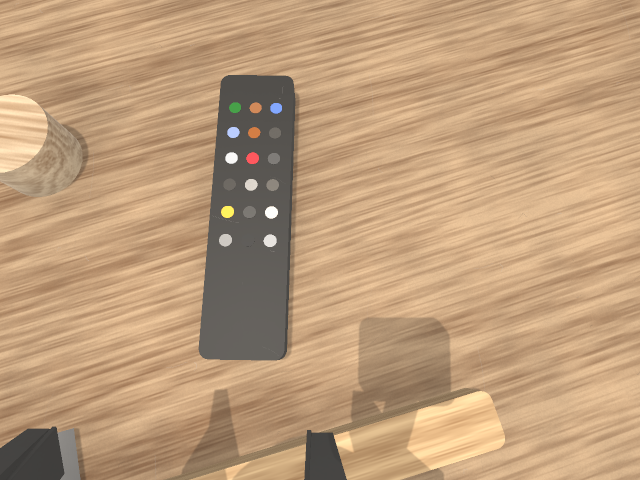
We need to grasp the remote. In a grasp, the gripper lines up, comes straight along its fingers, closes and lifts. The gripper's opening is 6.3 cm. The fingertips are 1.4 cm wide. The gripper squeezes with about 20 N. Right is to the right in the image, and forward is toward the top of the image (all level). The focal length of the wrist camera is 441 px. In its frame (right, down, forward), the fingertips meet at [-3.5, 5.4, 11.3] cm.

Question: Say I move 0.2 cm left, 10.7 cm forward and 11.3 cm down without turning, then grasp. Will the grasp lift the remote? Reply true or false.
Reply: true

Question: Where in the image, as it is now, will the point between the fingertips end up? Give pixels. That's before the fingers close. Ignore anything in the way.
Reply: [255, 203]

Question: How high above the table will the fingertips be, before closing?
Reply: 1.1 cm

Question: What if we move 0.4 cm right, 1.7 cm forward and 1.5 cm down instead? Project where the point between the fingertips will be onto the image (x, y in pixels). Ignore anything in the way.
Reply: [217, 378]

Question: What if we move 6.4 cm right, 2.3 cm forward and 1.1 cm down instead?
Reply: [419, 356]

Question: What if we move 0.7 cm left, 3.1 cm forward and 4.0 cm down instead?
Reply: [205, 335]

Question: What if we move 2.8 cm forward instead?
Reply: [191, 339]

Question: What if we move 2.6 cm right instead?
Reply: [284, 451]

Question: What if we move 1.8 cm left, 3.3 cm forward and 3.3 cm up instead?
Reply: [61, 307]

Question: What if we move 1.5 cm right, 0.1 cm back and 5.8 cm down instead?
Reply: [268, 423]
